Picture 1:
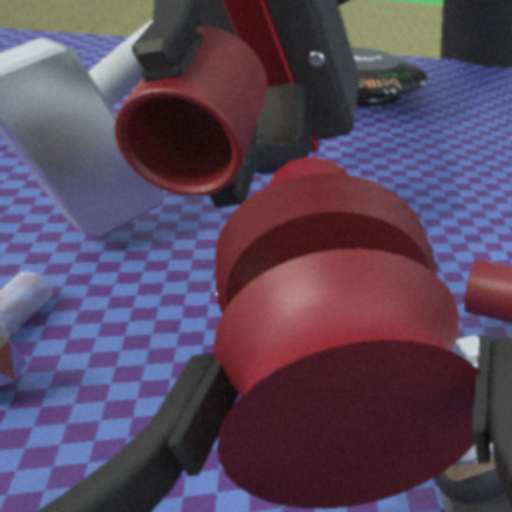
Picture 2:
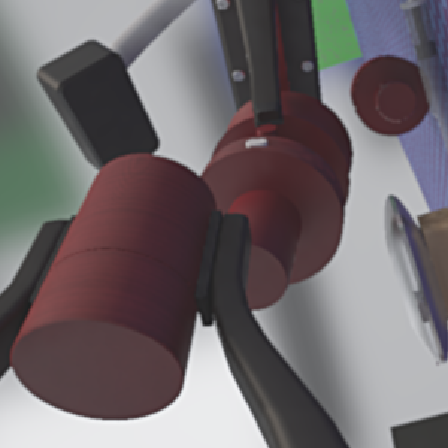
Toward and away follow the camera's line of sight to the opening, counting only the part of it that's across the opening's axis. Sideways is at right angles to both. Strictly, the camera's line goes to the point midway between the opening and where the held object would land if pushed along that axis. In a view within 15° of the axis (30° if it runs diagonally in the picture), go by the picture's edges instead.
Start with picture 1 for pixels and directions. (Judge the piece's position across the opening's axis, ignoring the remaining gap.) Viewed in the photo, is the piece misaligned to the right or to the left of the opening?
Right
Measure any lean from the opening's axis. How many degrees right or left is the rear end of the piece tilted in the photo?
11° right.
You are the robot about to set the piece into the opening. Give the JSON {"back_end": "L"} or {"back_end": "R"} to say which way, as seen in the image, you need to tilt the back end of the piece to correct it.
{"back_end": "L"}
